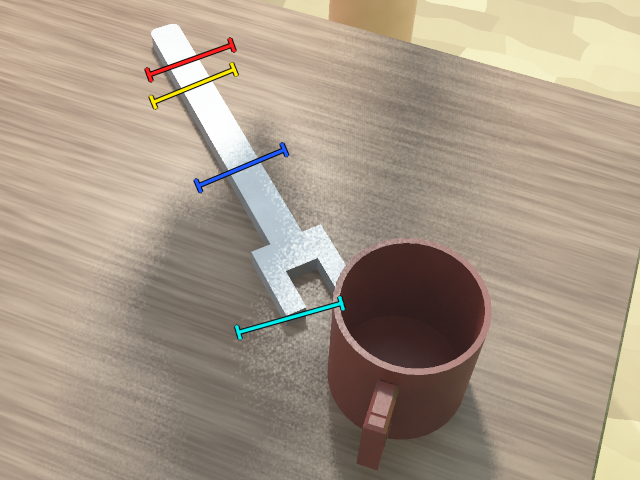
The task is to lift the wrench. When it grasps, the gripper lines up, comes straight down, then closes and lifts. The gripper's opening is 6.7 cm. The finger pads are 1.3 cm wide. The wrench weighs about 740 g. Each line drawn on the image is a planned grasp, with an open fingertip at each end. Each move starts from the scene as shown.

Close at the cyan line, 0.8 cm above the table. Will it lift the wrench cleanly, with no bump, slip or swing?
No

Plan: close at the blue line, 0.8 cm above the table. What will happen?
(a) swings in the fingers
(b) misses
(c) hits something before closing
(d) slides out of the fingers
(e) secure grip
e
